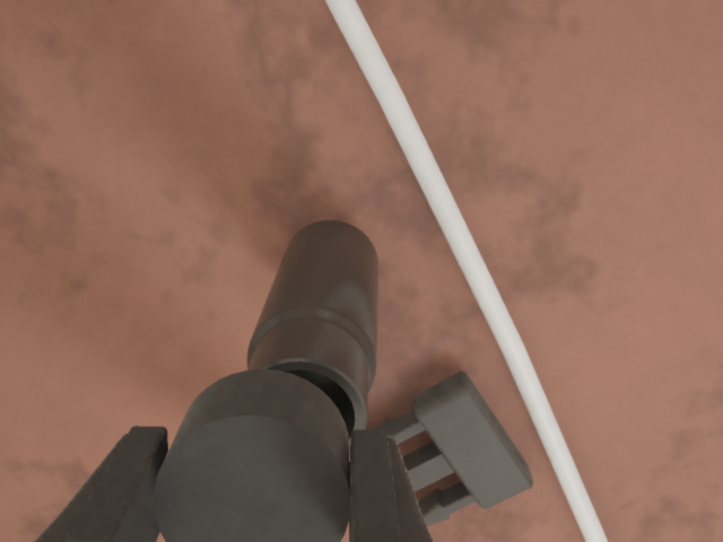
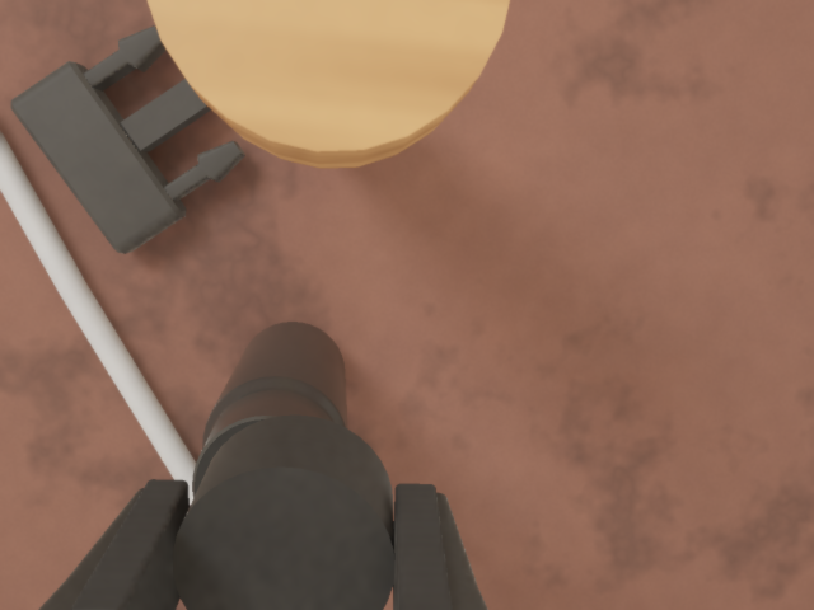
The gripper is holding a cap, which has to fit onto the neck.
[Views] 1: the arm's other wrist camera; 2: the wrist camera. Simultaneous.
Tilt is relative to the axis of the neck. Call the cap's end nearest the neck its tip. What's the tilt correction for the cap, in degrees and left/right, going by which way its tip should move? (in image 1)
1.9° right
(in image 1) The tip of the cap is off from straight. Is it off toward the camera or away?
away
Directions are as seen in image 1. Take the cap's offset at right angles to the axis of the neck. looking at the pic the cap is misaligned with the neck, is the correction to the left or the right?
to the right
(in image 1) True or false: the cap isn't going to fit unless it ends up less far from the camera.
True
